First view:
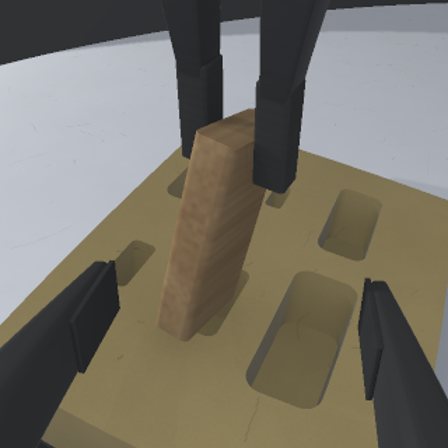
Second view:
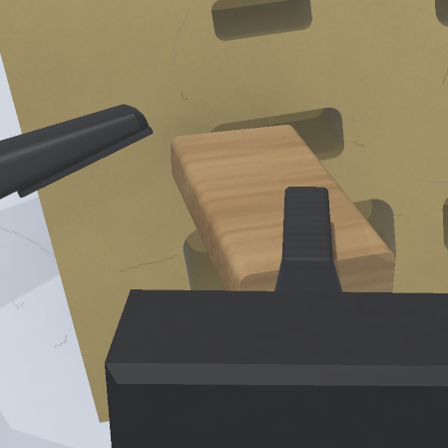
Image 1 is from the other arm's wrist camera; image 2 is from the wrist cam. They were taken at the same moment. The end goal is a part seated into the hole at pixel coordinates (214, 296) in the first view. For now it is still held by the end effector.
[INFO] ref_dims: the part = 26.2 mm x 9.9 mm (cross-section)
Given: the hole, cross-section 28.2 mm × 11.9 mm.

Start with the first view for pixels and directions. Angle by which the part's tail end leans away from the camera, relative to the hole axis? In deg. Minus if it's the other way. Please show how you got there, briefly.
If it were straight, the part would be seen about 42° from end-on
It's seen about 49° from end-on
Its tail end leans 49 - 42 = 7° further from the camera, so its tip points nearer to the camera
Final answer: 7

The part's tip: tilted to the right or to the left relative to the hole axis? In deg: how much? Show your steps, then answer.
Tip at [196, 308]
50 mm back along its center line: [242, 134]
If it were straight, that would be at [214, 143]
The difference has a component of 26.7 px to the right
At about 4.8 px/mm, that's 26.7 / 4.8 = 5.6 mm
Its tail end leans asin(5.6 / 50) = 6° that way, so its tip points to the left
Final answer: left, 6°

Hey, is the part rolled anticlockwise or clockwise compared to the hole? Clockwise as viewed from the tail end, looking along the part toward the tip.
clockwise

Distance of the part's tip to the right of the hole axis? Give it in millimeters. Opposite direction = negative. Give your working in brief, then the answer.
Tip at [196, 308], hole at [214, 296]
Gap along the axis ≈ 4.1 mm
Pushed straight in, it lands at [195, 318]
Its miss has a component of 16.0 px to the left
Scale that way ≈ 3.65 px/mm
Offset = 16.0 / 3.65 = 4.4 mm
Final answer: -4.4

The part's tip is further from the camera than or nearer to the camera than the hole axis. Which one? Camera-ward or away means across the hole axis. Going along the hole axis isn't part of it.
nearer
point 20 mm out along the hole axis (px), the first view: [221, 243]
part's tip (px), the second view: [234, 151]
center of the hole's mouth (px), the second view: [278, 141]
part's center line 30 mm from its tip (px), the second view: [277, 221]
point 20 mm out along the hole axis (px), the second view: [292, 181]
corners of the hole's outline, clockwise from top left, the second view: [208, 126], [340, 105], [345, 156], [216, 177]
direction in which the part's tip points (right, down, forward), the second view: [-0.35, -0.45, 0.82]
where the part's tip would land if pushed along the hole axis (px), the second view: [232, 144]
